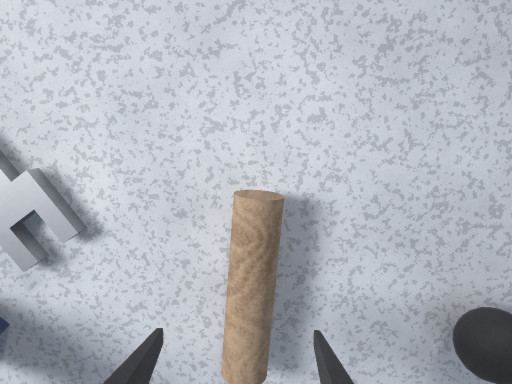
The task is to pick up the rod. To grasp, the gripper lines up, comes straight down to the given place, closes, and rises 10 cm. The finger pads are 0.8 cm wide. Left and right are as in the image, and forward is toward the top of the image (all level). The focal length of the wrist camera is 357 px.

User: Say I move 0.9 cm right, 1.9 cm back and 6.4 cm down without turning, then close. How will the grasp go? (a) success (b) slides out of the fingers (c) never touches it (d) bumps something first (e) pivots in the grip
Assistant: a

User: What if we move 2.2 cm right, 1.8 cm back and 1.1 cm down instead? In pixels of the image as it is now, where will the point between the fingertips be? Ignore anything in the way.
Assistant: [285, 356]

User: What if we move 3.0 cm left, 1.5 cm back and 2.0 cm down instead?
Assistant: [182, 338]

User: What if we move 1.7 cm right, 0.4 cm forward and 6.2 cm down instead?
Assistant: [273, 271]

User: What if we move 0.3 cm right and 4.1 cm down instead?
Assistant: [248, 292]
